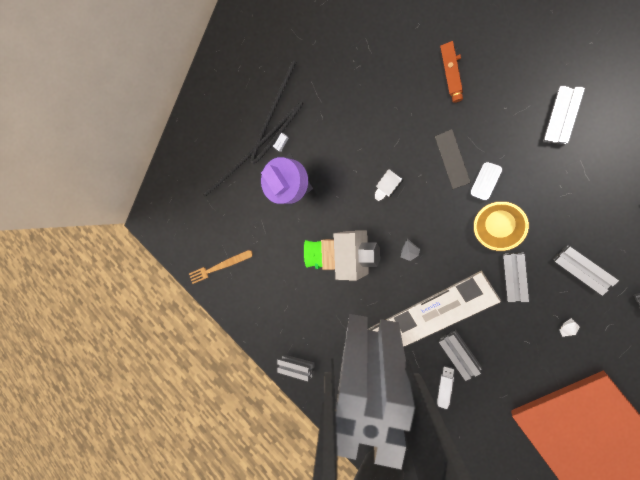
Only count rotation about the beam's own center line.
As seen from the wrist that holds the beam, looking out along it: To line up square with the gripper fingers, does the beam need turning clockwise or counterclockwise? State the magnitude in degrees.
7° counterclockwise

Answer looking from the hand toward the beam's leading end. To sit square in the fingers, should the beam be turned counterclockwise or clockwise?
Counterclockwise

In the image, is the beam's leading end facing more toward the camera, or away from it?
Away
